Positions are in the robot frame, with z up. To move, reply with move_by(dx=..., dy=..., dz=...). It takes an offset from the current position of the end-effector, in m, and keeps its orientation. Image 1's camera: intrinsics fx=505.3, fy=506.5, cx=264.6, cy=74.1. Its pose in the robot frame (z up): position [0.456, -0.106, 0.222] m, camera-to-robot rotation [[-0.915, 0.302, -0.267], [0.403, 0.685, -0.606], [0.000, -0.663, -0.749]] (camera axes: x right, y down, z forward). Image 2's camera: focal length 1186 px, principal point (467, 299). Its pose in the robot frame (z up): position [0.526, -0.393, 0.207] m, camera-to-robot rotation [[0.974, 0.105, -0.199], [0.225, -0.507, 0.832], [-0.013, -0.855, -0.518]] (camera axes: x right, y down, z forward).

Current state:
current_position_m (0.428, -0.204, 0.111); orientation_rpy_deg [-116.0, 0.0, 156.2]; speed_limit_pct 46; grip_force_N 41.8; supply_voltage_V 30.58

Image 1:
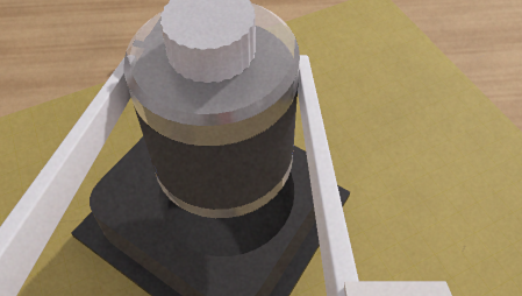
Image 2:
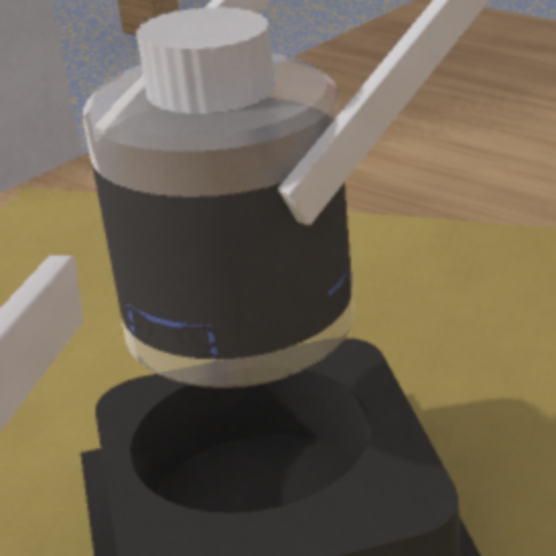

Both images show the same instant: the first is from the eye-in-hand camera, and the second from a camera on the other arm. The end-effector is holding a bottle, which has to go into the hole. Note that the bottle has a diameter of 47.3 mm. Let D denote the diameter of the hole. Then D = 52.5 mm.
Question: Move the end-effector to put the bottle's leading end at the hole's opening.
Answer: move_by(dx=0.000, dy=-0.002, dz=-0.027)
